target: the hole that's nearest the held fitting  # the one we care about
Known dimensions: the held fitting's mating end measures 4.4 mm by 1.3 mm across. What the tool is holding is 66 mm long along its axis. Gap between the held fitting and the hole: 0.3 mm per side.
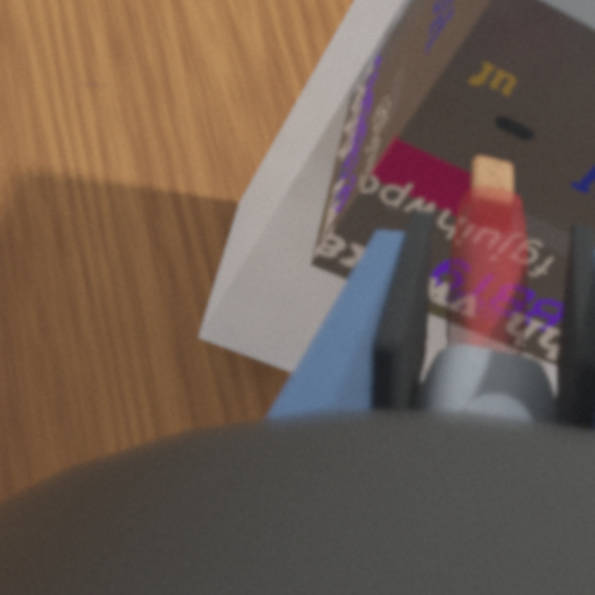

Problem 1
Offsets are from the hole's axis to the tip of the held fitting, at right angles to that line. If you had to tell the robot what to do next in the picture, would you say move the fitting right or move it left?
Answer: I'd say move it right.

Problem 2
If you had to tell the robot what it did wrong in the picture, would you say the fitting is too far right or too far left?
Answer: I'd say it's too far left.

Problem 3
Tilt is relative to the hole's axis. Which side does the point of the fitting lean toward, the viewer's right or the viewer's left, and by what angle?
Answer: The viewer's left, 3°

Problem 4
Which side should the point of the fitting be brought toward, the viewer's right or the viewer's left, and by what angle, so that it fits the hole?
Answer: The viewer's right, 3°

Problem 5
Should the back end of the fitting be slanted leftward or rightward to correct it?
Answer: It should be slanted leftward.

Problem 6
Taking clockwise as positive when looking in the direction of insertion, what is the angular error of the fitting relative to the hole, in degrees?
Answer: -13°

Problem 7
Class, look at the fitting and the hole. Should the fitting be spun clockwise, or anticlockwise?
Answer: clockwise

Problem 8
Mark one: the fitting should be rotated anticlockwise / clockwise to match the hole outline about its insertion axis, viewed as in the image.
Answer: clockwise

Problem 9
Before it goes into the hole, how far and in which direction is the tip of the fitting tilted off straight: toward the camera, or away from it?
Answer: 3° toward the camera

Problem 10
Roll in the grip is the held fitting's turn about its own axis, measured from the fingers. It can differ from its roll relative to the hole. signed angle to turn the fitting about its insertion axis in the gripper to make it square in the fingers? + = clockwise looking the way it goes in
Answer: -13°

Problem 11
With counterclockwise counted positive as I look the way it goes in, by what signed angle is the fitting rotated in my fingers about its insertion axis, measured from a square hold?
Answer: -13°

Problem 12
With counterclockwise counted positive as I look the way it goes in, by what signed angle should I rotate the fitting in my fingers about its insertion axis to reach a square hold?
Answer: 13°
